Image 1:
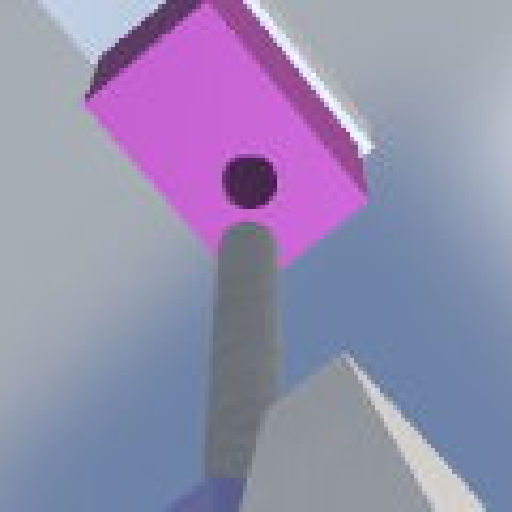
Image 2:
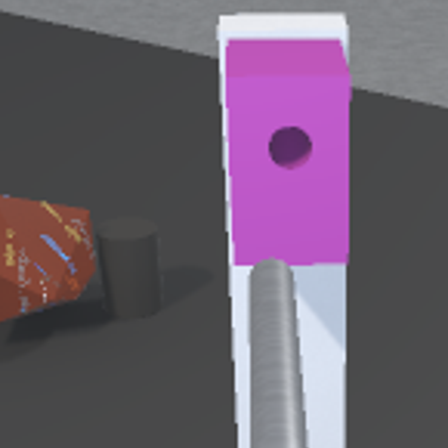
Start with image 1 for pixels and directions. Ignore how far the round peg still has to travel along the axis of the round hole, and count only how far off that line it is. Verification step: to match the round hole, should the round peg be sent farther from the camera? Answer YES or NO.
YES

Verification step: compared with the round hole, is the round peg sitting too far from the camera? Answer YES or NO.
NO
